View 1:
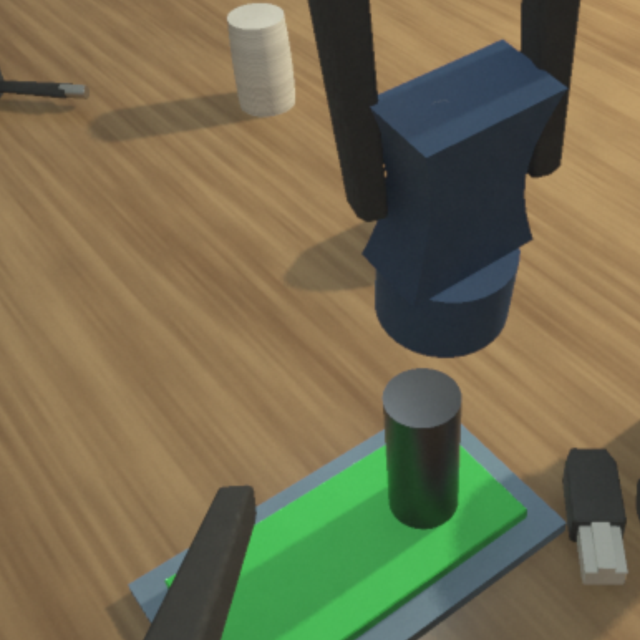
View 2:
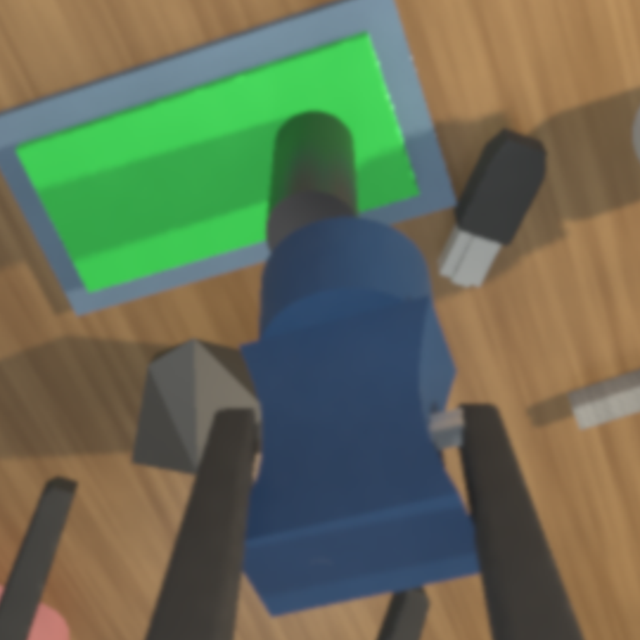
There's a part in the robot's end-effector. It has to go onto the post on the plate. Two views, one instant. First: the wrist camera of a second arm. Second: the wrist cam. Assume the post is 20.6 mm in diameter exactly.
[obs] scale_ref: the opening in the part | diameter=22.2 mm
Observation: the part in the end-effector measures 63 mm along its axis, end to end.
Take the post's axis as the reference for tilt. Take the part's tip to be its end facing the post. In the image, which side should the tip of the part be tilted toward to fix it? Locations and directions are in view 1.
Right
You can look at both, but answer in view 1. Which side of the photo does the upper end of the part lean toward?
The right.
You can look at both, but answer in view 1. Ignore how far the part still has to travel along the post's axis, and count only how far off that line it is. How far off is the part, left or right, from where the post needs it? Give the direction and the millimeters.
4.9 mm right
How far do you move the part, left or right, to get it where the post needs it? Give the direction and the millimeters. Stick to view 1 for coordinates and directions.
4.9 mm left
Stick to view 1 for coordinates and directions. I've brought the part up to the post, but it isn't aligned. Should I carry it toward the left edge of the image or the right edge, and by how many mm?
The left edge, 4.9 mm
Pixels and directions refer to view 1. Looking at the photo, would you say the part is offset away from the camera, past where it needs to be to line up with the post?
Yes
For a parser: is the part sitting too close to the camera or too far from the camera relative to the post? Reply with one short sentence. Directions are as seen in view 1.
It is too far from the camera.
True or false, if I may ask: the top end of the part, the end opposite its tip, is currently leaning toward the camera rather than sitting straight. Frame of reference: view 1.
True
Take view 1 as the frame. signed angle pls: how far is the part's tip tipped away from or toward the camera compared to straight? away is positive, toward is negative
+7.6°
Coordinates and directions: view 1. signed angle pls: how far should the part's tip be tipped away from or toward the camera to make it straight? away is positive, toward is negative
-7.6°
